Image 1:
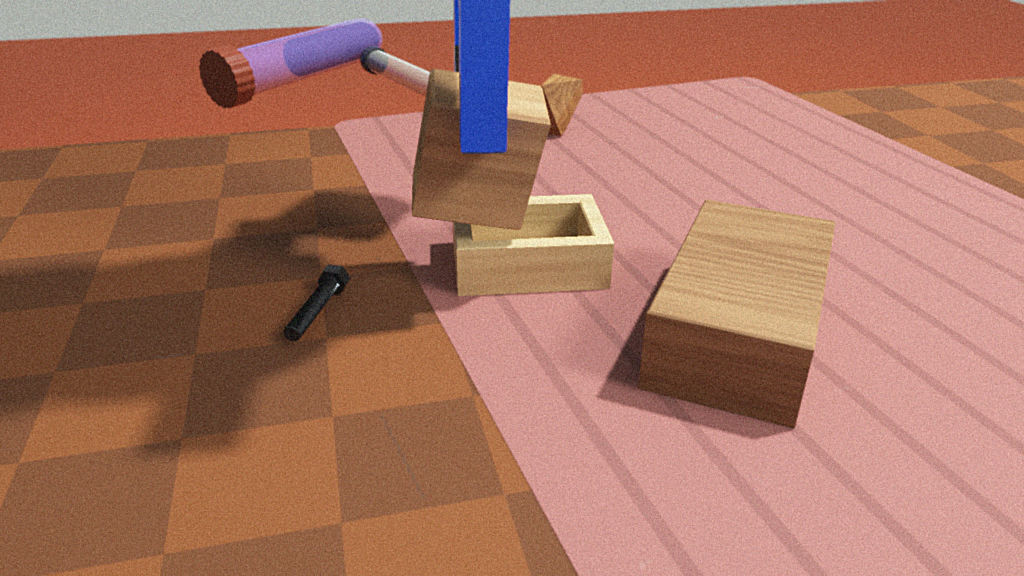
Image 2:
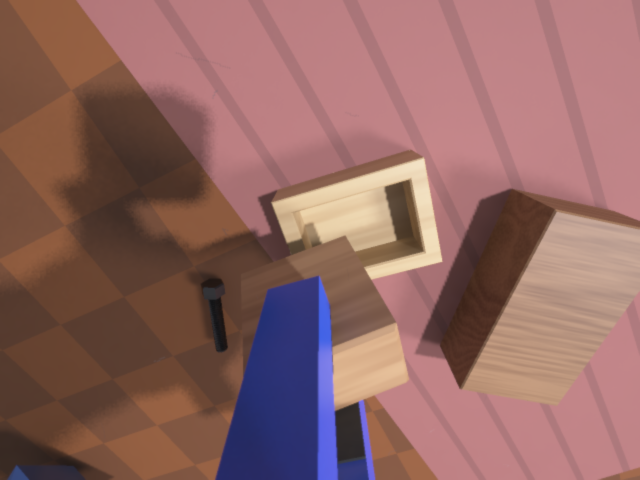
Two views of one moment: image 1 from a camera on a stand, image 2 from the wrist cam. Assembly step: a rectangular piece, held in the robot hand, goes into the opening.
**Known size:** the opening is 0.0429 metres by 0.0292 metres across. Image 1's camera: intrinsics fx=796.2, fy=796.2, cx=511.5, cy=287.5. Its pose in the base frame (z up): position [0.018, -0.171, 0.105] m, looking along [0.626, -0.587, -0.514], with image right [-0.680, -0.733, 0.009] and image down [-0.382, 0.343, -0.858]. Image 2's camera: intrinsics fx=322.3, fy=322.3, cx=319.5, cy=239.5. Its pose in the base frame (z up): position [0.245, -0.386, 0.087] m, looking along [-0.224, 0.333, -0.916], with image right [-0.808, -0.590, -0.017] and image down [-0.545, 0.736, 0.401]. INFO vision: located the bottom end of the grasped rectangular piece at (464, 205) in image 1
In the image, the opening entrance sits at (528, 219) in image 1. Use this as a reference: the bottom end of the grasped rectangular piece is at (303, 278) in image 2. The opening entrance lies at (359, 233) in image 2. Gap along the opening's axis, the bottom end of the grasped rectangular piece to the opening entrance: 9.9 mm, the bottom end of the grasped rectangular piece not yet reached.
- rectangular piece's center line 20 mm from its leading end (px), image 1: (475, 157)
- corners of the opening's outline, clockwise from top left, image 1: (468, 204), (579, 200), (593, 235), (473, 240)
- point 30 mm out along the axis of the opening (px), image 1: (530, 142)
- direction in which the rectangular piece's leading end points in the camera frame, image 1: [-0.22, 0.74, 0.64]
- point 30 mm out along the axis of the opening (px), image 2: (369, 273)
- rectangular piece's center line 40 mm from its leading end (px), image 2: (330, 371)
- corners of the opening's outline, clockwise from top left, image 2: (292, 213), (409, 179), (424, 252), (316, 280)
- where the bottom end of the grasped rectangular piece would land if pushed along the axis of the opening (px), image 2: (305, 265)
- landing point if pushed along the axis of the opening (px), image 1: (465, 230)
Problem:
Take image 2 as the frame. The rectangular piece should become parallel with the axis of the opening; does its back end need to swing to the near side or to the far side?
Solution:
near side
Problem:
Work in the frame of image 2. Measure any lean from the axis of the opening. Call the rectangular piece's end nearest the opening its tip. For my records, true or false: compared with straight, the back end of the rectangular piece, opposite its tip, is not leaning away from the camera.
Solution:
False
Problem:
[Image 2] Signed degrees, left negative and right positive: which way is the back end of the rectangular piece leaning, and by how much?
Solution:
+13°
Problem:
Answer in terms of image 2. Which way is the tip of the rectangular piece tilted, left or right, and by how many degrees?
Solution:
Left, 13 degrees
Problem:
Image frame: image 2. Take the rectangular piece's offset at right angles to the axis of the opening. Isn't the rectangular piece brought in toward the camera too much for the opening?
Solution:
No
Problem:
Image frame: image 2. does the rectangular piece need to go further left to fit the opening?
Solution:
no
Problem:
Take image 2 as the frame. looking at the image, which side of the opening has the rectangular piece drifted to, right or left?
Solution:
left
